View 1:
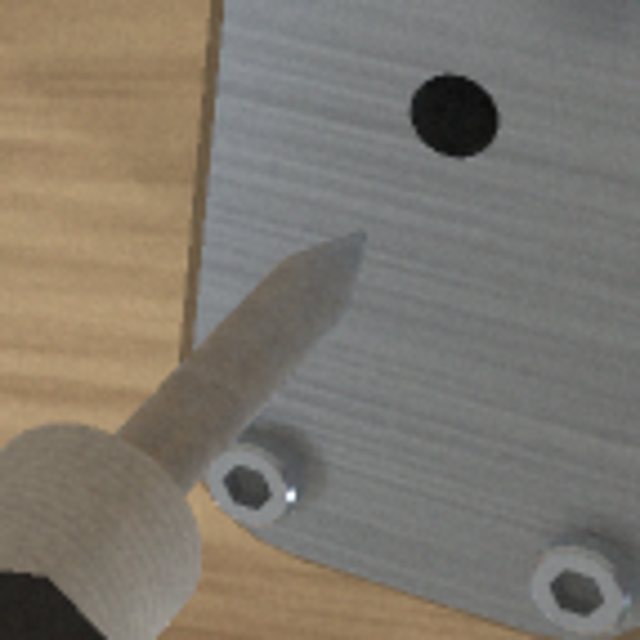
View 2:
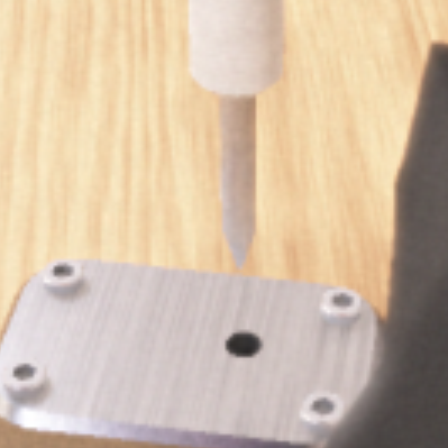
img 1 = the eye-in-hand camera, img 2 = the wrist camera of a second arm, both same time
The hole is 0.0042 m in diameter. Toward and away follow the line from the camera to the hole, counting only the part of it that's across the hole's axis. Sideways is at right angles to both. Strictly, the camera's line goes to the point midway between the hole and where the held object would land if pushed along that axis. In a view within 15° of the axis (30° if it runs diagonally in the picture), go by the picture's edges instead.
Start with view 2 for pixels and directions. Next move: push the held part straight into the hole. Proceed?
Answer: Not yet. Move the held part 0.7 mm farther from the camera. Then push it straight in.
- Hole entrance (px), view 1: [454, 116]
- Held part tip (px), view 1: [361, 236]
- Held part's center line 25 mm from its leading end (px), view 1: [101, 516]
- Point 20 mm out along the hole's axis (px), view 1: [270, 306]
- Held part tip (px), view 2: [239, 267]
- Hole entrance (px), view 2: [243, 344]
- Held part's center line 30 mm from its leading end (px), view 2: [236, 31]
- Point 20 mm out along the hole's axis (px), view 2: [242, 206]
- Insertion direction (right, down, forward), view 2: [-0.01, 0.75, 0.66]
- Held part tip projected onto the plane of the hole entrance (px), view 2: [240, 348]
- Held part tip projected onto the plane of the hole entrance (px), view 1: [468, 124]
